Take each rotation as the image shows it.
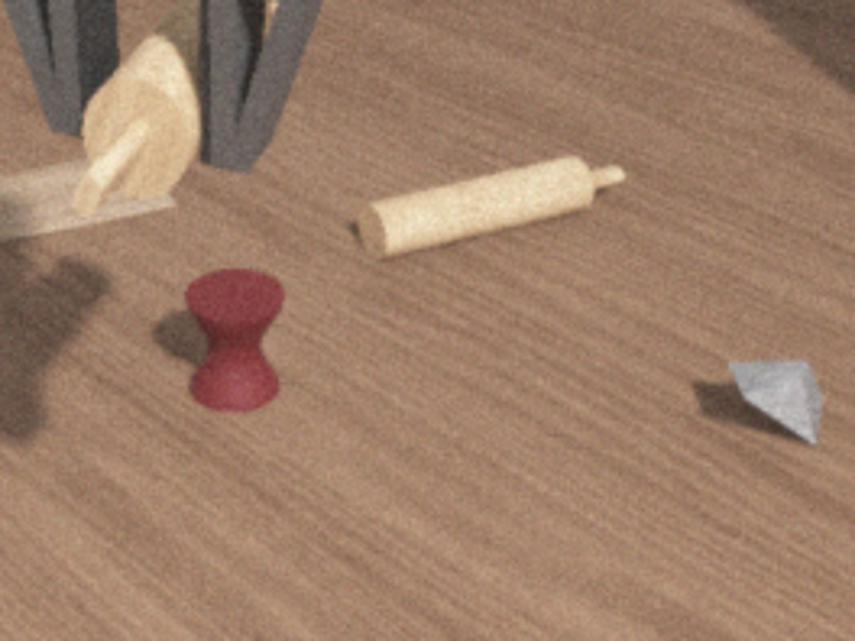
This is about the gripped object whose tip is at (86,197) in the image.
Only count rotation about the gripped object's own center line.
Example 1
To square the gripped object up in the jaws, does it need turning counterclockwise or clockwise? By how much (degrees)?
counterclockwise, 21°

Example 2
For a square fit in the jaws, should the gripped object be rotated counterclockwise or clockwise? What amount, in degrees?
counterclockwise, 21°
